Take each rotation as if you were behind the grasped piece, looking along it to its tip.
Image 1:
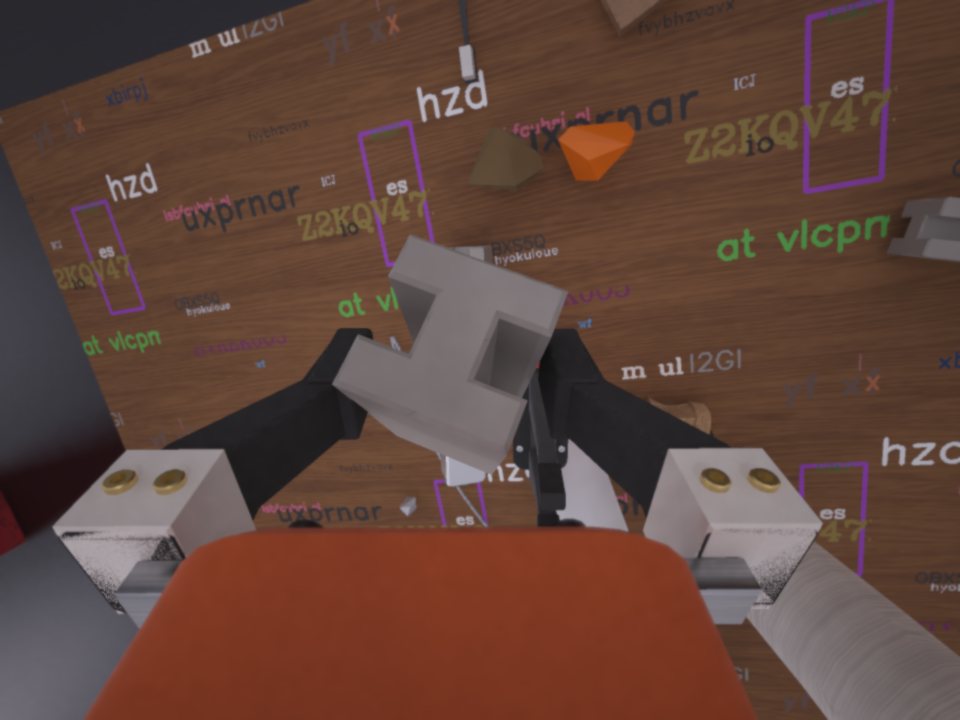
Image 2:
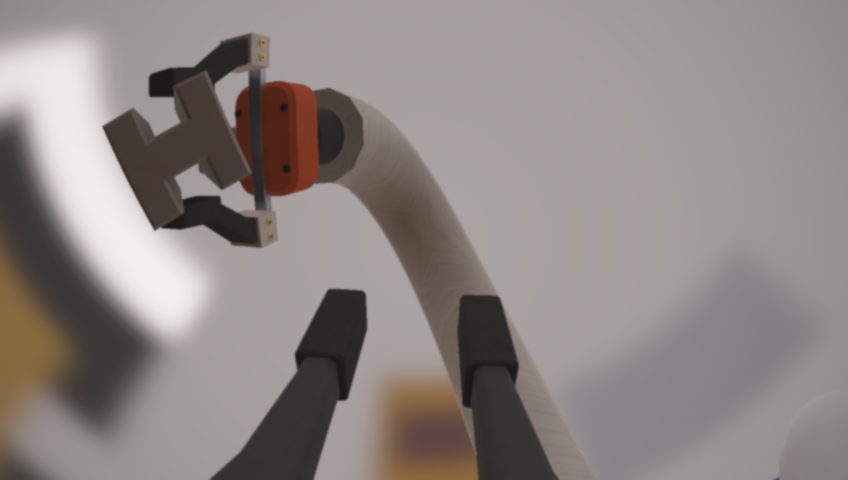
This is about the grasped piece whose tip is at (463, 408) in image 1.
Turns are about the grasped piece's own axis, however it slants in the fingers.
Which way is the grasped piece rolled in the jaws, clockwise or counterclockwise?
Clockwise
